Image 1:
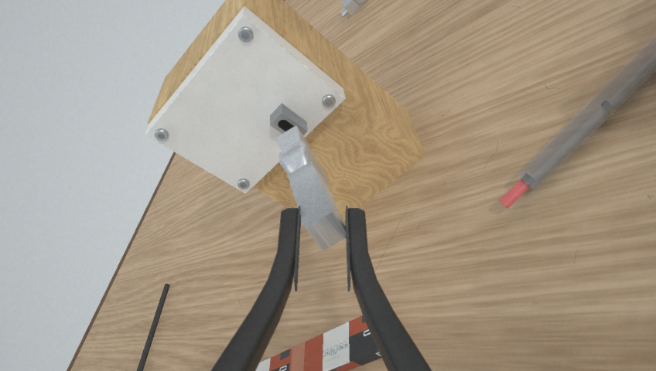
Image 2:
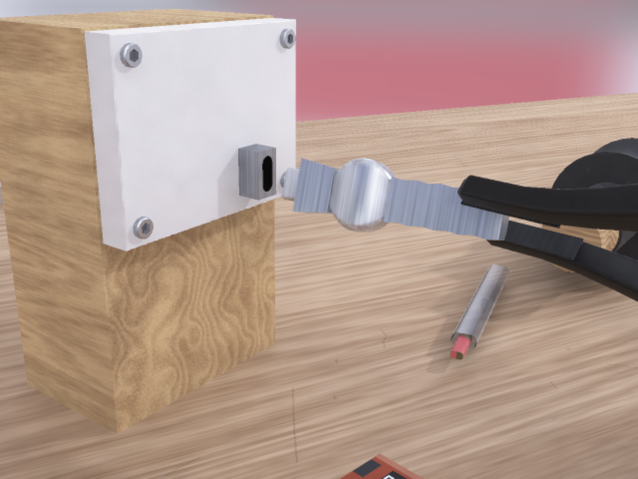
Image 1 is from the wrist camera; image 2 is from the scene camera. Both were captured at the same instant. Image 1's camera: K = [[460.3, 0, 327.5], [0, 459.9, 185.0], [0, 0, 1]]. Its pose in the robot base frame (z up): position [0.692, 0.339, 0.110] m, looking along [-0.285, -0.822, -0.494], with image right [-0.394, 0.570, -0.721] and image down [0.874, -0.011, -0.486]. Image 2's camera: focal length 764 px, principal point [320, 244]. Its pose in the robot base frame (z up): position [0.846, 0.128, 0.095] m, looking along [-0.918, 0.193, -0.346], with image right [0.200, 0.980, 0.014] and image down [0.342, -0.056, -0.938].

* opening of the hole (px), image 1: [288, 128]
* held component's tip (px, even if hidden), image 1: [292, 139]
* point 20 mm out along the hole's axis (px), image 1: [290, 154]
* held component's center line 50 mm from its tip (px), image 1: [316, 202]
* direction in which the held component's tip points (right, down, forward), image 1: [-0.23, -0.52, 0.82]
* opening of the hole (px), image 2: [267, 173]
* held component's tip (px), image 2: [286, 183]
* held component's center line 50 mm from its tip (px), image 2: [444, 208]
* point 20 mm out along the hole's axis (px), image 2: [319, 185]
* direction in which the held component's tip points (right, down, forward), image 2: [-0.90, -0.17, 0.39]
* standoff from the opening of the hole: 7.5 mm
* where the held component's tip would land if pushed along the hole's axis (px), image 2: [267, 179]
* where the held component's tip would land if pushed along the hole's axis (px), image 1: [292, 130]
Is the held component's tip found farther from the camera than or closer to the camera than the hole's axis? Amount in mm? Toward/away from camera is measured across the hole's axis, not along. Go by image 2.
farther, 0.7 mm
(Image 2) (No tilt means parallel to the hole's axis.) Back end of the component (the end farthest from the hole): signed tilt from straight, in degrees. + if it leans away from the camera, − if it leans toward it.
11°
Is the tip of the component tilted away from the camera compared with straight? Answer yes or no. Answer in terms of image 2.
no
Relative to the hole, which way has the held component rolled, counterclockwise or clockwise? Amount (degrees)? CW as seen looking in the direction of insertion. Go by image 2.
clockwise, 19°
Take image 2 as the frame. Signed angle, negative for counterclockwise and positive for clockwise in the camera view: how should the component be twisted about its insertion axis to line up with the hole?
-19°
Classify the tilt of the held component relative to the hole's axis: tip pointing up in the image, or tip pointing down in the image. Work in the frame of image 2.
down
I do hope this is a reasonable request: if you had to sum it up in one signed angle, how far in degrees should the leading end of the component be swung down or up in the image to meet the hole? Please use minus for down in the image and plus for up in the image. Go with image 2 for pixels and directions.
+3°
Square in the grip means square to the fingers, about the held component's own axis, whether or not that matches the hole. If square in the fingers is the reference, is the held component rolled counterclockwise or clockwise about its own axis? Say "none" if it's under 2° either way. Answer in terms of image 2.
counterclockwise
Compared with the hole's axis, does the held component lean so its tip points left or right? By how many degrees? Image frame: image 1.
left, 8°
